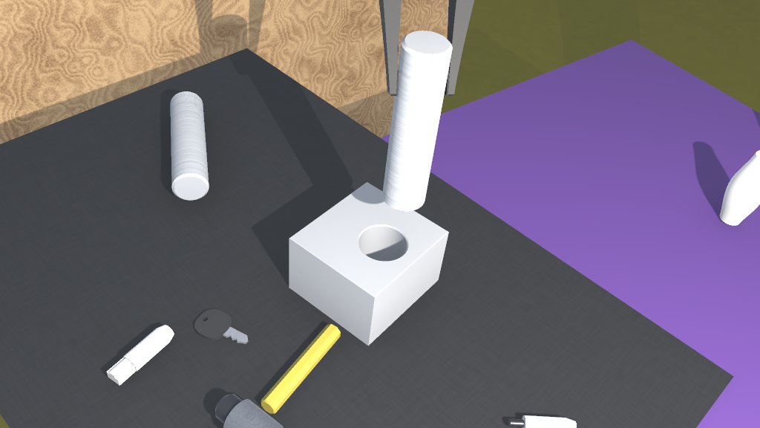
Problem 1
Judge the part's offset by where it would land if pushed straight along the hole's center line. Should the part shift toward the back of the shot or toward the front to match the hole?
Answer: Toward the front
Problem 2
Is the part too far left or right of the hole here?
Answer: right
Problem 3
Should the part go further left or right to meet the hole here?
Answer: left
